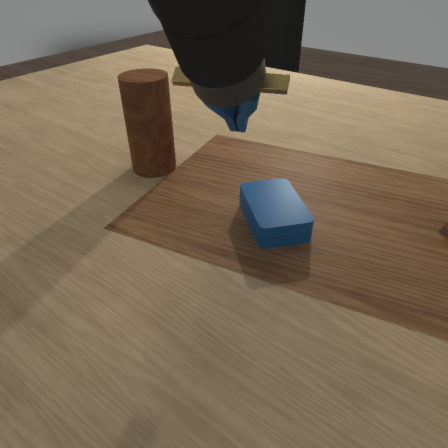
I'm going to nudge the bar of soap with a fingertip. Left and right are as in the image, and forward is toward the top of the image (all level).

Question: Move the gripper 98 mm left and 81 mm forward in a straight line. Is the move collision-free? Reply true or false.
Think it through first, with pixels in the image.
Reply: Path of the gripper's tip: [239, 120] to [145, 92]
Height above the table: 97 mm to 97 mm
After 103 mm, a finger hits the wooden cylinder at [157, 88].
Answer: false
